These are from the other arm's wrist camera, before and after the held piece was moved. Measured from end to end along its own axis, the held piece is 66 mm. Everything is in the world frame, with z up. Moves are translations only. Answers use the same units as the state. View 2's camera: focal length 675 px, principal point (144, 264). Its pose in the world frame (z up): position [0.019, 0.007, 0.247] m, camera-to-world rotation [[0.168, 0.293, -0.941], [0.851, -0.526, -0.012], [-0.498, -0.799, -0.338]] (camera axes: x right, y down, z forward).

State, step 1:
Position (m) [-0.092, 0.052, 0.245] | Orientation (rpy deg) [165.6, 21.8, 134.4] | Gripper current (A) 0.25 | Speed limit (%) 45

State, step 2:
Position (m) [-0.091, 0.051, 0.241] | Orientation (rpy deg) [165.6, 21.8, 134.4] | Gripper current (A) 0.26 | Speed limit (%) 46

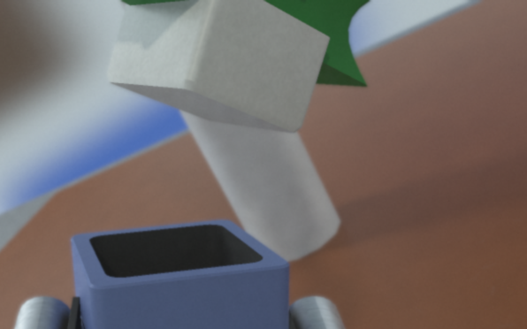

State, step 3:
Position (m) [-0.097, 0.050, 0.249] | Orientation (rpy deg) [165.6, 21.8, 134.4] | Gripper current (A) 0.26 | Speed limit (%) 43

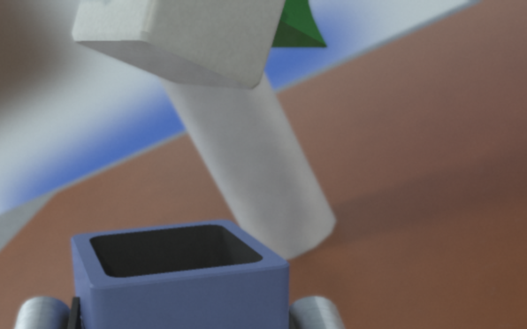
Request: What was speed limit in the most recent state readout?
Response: 43%

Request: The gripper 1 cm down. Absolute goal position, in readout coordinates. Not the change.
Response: [-0.097, 0.050, 0.239]

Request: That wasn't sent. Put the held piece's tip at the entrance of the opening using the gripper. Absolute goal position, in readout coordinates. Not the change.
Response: [-0.100, 0.036, 0.220]

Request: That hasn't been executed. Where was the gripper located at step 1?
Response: [-0.092, 0.052, 0.245]
